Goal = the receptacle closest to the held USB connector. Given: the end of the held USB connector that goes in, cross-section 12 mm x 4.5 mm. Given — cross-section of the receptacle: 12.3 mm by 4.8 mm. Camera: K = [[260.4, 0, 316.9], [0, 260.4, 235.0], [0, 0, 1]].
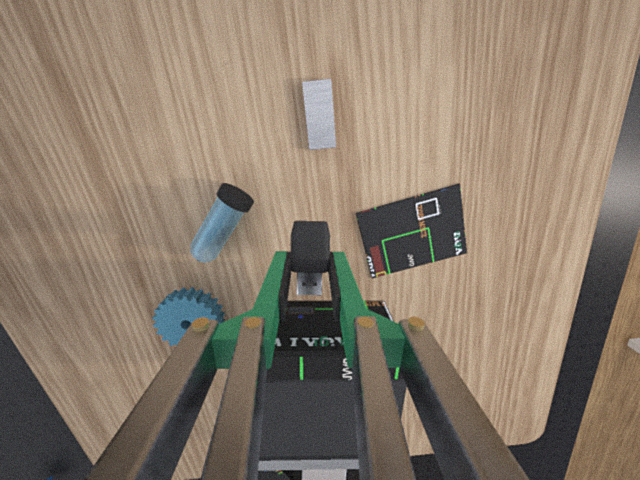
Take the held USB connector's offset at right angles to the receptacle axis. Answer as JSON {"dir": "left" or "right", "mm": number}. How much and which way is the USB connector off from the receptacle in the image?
{"dir": "right", "mm": 4.2}

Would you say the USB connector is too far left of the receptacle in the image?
No

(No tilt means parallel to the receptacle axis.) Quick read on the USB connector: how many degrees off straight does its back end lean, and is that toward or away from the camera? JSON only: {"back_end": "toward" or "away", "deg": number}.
{"back_end": "away", "deg": 10}

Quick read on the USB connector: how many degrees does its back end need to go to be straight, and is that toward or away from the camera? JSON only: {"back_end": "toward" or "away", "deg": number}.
{"back_end": "toward", "deg": 10}

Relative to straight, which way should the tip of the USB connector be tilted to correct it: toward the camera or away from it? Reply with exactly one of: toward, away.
away
